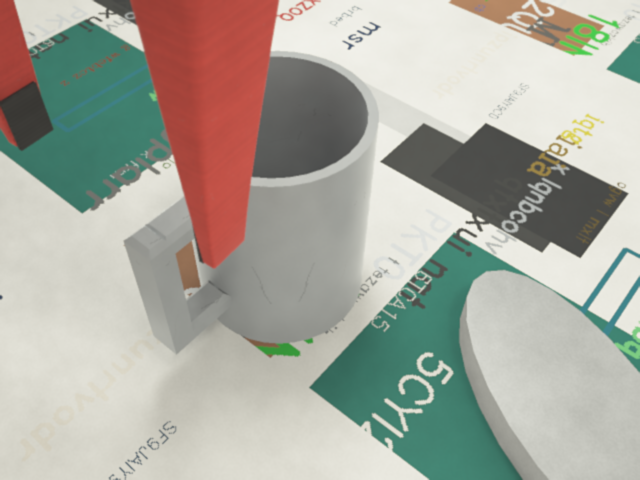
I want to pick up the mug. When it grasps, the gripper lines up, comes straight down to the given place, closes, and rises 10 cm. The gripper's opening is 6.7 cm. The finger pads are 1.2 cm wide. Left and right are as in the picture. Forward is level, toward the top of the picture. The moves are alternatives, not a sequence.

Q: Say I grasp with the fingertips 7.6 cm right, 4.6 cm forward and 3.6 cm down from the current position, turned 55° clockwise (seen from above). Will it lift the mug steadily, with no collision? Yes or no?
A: No

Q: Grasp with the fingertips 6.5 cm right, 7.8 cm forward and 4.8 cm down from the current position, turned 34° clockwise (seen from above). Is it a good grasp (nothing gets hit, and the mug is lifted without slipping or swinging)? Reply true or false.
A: false

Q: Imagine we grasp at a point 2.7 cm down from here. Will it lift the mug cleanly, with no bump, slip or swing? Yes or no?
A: Yes
